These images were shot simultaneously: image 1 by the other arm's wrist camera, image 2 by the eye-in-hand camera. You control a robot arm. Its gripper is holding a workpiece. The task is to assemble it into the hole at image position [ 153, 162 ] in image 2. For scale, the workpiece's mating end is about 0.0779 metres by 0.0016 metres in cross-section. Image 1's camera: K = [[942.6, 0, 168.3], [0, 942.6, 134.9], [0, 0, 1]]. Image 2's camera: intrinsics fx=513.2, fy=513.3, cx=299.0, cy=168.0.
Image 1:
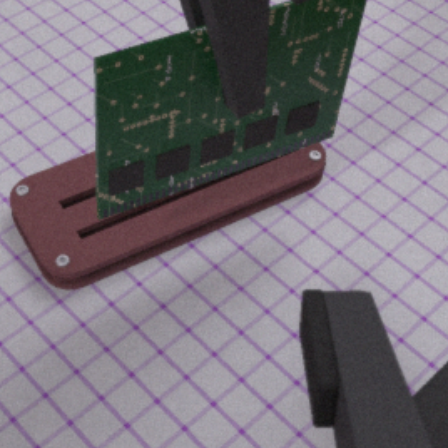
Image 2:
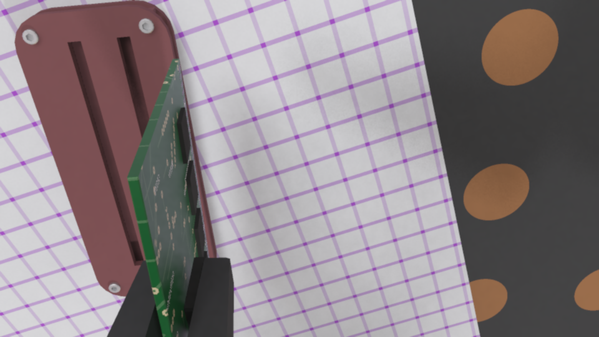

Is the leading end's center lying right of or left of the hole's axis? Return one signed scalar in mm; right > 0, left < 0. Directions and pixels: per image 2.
14.4

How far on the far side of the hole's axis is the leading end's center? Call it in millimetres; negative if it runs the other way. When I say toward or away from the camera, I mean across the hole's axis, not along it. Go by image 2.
-5.9

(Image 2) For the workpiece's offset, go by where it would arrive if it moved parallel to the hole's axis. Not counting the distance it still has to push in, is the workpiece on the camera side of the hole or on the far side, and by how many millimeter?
On the camera side, 5.9 mm.

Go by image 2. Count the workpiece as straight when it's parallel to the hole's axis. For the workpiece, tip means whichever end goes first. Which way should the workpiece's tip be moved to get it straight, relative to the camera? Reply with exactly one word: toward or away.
toward

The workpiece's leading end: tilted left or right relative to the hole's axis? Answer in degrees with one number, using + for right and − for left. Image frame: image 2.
-1.1

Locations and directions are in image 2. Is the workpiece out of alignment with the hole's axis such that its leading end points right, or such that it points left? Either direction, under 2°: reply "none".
none

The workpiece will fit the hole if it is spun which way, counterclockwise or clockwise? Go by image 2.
counterclockwise

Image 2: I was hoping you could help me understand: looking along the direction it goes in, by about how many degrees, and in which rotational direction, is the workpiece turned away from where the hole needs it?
2.2° clockwise

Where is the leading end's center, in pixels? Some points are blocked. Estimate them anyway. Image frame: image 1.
(220,175)

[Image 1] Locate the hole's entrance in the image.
(192,188)

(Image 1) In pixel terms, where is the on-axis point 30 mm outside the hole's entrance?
(195,122)

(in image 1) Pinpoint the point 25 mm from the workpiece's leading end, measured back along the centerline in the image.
(227,115)

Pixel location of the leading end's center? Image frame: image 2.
(197,195)

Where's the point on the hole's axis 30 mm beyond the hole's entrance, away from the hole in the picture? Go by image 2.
(135,217)

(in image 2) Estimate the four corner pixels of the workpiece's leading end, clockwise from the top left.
(173,65), (180,65), (215,296), (210,296)

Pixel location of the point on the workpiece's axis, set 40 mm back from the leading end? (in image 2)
(184,292)

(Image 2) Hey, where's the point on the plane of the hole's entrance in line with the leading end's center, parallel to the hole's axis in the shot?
(203,158)

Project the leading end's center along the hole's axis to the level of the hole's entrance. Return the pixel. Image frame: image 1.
(216,222)
